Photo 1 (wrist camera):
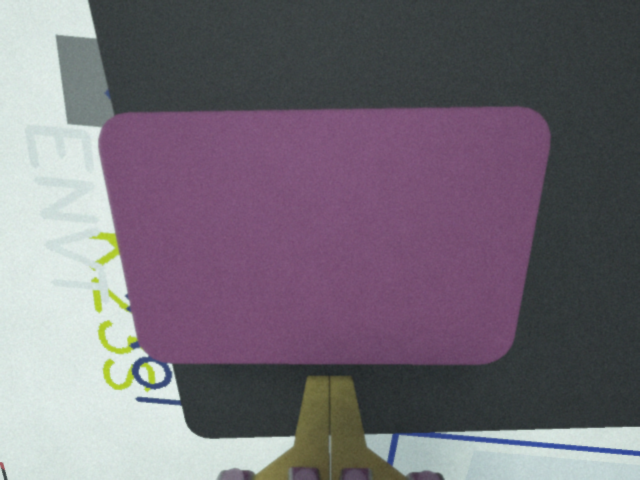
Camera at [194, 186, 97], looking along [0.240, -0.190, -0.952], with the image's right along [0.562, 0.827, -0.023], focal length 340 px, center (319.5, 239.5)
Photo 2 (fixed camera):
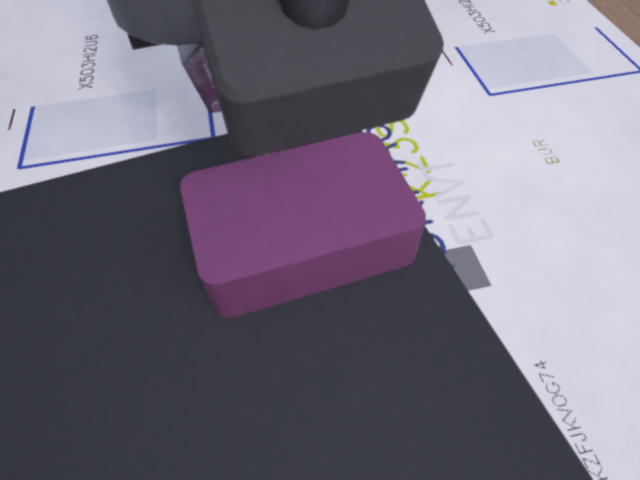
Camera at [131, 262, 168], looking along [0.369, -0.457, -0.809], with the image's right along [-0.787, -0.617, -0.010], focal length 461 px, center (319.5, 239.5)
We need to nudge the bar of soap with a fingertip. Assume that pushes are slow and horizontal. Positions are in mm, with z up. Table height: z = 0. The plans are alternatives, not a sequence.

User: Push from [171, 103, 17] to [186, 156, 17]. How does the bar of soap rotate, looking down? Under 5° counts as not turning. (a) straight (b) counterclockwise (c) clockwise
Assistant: c

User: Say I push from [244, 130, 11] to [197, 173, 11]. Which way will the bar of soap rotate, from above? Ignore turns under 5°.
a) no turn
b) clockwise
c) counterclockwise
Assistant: b

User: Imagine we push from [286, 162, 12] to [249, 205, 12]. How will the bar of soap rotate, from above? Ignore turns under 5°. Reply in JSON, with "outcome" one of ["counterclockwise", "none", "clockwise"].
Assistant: {"outcome": "counterclockwise"}

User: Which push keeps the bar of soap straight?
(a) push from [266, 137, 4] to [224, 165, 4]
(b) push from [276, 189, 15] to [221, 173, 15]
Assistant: (a)

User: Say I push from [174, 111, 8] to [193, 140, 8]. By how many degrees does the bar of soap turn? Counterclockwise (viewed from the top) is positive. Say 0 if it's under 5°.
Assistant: 0

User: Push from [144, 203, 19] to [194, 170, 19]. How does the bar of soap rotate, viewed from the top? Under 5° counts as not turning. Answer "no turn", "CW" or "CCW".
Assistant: CCW

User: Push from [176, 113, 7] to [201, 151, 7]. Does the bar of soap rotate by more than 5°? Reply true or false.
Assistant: false

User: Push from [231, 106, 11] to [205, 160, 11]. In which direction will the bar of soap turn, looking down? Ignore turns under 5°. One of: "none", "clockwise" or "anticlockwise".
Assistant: clockwise

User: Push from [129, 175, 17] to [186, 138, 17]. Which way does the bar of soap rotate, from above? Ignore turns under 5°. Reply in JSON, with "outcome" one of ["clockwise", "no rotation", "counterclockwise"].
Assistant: {"outcome": "counterclockwise"}
